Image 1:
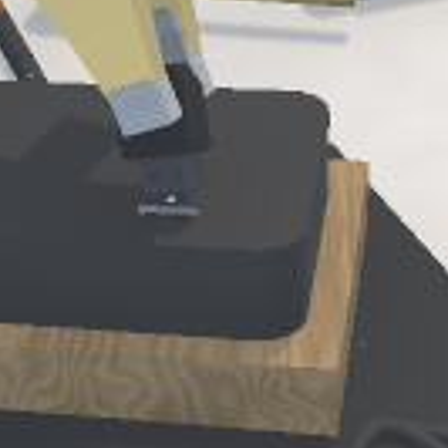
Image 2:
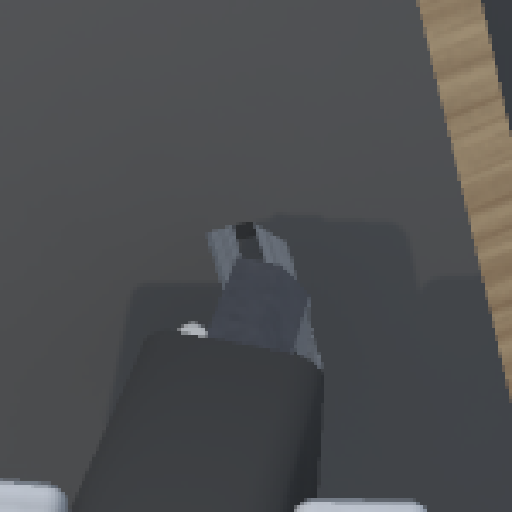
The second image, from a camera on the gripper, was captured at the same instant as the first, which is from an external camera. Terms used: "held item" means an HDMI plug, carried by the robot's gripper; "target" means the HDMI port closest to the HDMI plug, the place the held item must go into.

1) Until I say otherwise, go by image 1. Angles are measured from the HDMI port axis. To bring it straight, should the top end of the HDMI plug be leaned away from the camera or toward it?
Lean it 26 degrees toward the camera.
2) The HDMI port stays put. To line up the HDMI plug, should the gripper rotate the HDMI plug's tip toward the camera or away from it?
Rotate the tip 26° away from the camera.
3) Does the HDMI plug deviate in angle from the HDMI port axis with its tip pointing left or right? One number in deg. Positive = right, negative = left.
6
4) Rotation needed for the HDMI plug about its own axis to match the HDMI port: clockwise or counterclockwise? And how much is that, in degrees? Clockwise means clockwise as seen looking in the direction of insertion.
Counterclockwise, 16 degrees
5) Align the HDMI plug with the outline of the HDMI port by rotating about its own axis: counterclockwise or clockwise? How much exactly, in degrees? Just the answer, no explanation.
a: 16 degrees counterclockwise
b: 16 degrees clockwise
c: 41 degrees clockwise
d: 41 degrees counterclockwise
a
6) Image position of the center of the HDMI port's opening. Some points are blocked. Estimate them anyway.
x=167, y=212
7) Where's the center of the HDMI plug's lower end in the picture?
x=172, y=193
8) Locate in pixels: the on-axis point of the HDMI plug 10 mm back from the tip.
x=166, y=150
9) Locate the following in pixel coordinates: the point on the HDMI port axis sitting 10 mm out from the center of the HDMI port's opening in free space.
x=166, y=175
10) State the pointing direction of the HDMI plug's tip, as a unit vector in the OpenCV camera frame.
[0.16, 0.98, 0.11]
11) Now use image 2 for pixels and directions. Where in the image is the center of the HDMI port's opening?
x=269, y=315
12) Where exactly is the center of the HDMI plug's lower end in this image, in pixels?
x=272, y=340
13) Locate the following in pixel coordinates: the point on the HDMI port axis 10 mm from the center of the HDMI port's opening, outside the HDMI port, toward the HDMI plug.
x=291, y=395
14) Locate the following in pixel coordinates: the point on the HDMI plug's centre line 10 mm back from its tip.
x=231, y=460
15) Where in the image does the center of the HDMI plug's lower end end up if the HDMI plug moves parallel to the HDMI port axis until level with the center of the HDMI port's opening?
x=262, y=301
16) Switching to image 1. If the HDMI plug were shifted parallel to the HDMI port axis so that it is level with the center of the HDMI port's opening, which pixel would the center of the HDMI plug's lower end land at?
x=173, y=212
